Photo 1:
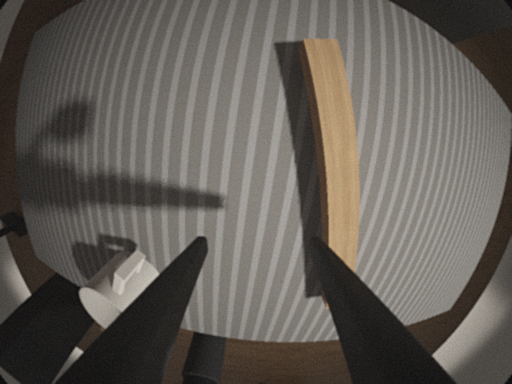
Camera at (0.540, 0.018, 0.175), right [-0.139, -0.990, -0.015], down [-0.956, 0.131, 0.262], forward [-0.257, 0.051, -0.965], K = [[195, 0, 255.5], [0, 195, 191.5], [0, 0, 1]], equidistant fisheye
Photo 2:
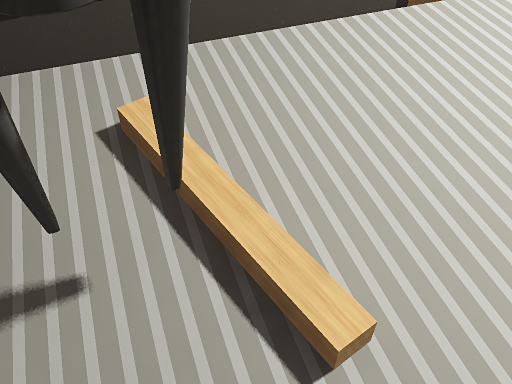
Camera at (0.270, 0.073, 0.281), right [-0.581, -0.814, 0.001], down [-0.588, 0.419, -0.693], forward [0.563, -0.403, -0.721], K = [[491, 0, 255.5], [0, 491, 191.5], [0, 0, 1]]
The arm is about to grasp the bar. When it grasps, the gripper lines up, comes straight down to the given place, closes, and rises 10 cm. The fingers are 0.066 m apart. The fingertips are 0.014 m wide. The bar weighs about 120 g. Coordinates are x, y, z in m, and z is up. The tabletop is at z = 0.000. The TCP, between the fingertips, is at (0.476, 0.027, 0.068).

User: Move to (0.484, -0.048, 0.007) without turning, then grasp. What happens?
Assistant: It's held firmly, and lifts cleanly.

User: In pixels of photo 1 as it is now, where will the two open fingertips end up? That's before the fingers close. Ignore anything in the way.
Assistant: (303, 192) and (365, 192)

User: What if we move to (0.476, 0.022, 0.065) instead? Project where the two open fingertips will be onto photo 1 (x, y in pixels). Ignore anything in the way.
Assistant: (214, 241) and (314, 241)
